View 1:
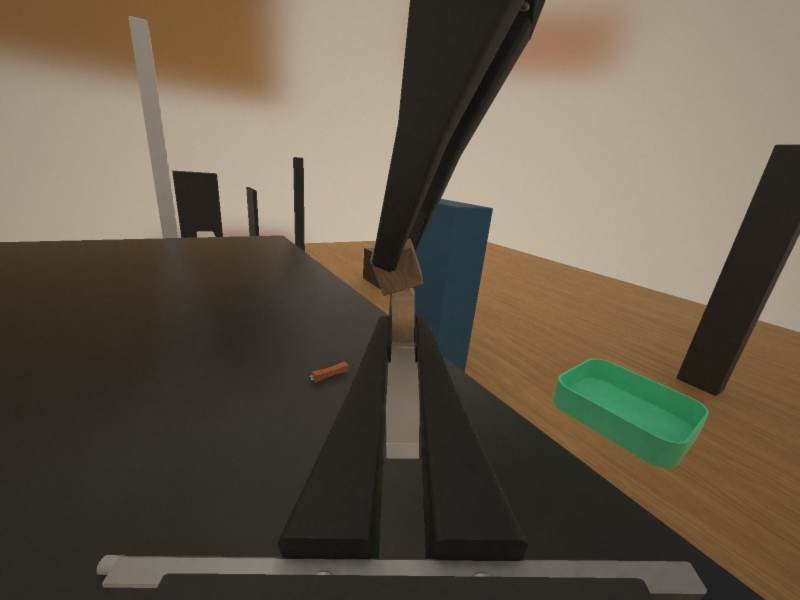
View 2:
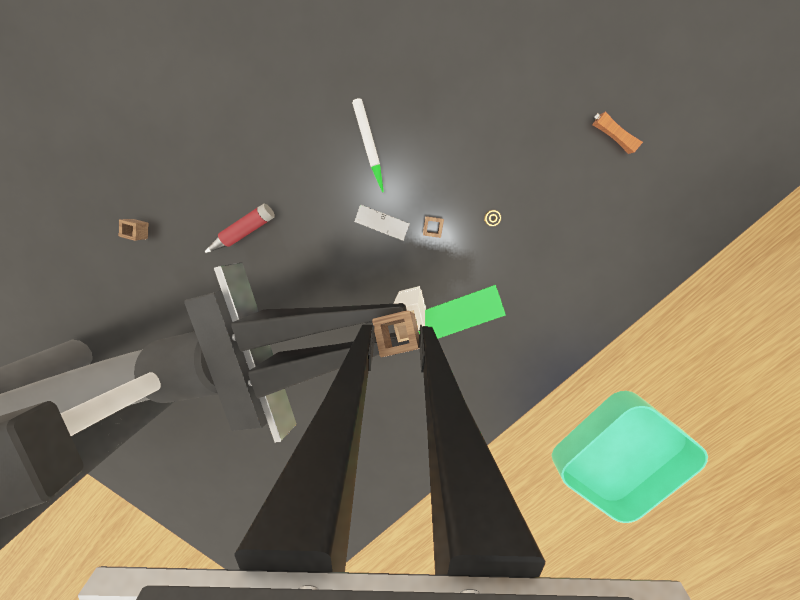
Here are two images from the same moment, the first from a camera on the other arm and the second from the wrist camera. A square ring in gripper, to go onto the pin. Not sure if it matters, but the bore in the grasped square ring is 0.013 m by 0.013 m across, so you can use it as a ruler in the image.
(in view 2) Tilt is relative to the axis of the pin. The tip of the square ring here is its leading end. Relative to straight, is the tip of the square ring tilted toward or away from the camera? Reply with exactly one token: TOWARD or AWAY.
AWAY
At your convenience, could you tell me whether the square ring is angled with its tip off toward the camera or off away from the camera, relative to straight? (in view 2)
Away
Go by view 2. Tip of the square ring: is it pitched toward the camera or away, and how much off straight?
Away, 16°
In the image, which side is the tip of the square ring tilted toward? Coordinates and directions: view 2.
Right
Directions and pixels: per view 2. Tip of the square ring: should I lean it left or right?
Left.
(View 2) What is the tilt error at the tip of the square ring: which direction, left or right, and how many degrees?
Right, 10°
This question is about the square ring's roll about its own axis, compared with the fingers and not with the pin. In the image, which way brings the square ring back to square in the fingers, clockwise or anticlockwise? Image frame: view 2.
clockwise
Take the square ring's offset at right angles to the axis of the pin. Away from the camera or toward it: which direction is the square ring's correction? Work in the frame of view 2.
Toward the camera.
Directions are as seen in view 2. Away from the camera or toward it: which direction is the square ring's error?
Away from the camera.
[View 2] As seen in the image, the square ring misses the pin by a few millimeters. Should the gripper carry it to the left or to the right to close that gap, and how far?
To the right, 1.8 mm
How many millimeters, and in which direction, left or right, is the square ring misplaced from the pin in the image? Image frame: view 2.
1.8 mm, left
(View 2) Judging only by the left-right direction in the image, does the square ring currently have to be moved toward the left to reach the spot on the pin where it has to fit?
No
